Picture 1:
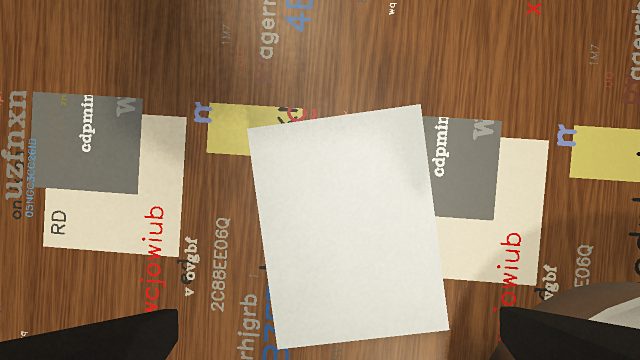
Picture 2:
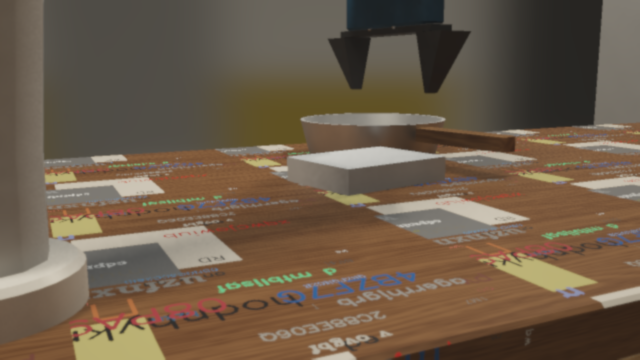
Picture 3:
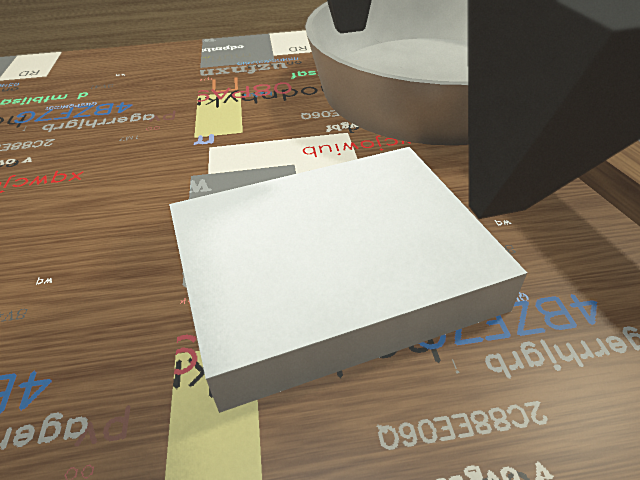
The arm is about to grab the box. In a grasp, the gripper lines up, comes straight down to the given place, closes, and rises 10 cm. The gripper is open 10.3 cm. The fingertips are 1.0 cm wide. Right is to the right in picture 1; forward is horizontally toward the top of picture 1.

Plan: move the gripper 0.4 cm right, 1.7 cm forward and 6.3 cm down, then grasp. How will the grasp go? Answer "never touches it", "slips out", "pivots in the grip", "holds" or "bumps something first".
holds

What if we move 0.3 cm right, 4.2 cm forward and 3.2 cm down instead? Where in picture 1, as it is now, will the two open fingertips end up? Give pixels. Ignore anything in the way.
(220, 189) and (469, 184)
